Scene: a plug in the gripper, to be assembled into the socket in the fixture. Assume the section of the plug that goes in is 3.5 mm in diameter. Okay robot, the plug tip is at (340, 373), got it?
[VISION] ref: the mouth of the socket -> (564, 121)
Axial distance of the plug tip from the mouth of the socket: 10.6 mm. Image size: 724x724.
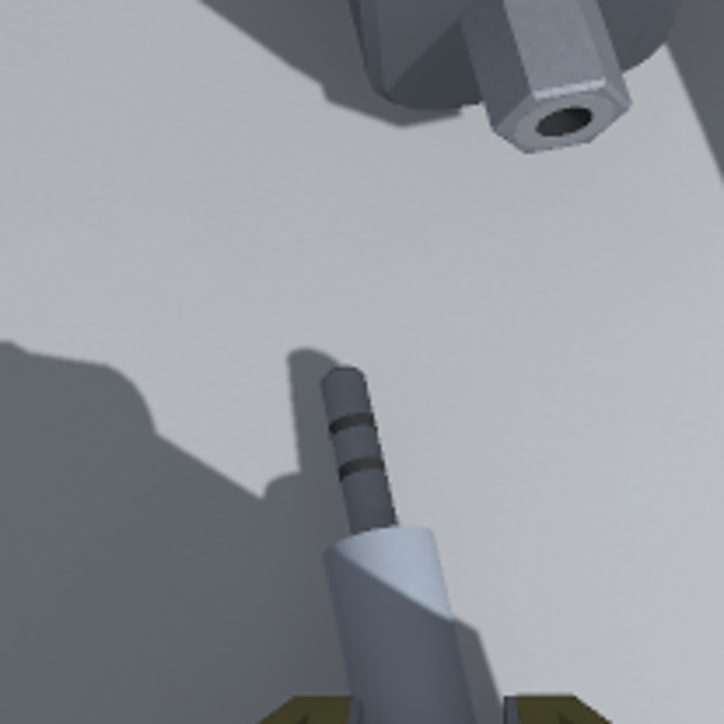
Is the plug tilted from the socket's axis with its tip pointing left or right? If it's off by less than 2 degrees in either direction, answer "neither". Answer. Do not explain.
neither
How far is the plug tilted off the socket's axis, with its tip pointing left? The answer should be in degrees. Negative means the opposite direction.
1
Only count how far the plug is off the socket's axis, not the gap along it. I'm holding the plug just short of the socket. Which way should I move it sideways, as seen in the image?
Right.
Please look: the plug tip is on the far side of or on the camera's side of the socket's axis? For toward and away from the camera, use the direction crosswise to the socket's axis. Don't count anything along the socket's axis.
far side
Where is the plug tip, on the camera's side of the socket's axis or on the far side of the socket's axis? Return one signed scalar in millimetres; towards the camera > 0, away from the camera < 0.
-11.0
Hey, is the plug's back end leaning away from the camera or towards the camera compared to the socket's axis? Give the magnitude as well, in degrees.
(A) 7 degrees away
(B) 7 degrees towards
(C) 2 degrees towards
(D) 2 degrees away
B
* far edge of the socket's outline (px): (564, 135)
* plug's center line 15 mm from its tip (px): (381, 559)
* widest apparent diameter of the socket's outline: 60 px
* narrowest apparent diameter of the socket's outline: 26 px
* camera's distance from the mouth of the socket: 8.7 cm
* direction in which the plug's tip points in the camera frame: [-0.19, -0.91, 0.37]
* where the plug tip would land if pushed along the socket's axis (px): (314, 247)
